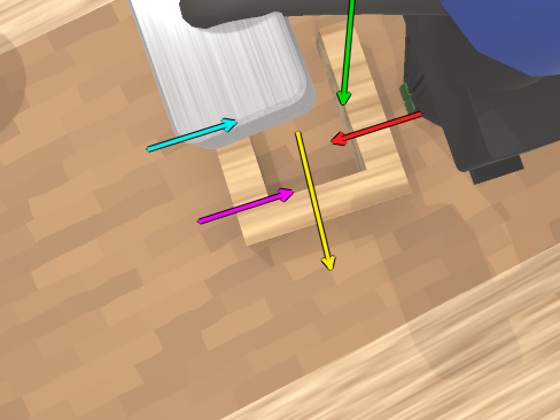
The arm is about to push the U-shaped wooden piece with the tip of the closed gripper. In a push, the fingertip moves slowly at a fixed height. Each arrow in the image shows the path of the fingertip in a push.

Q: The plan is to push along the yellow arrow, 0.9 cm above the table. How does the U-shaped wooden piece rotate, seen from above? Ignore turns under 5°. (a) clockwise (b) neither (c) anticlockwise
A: b
